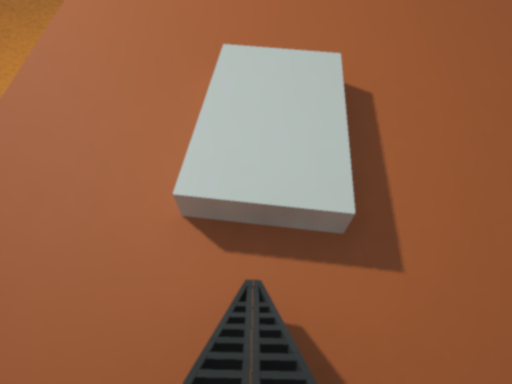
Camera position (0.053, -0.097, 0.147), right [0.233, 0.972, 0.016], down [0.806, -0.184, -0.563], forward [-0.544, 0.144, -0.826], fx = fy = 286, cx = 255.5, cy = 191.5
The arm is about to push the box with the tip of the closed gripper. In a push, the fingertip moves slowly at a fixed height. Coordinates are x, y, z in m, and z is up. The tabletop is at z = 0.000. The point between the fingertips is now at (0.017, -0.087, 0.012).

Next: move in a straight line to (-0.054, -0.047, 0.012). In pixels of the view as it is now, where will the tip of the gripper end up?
(290, 159)

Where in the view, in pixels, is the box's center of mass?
(272, 122)

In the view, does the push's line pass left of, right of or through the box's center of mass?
Right of it

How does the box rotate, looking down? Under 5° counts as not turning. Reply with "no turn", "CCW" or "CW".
CCW

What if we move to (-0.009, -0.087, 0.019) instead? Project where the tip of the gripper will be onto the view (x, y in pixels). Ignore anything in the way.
(241, 233)

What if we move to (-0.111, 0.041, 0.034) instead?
(388, 58)
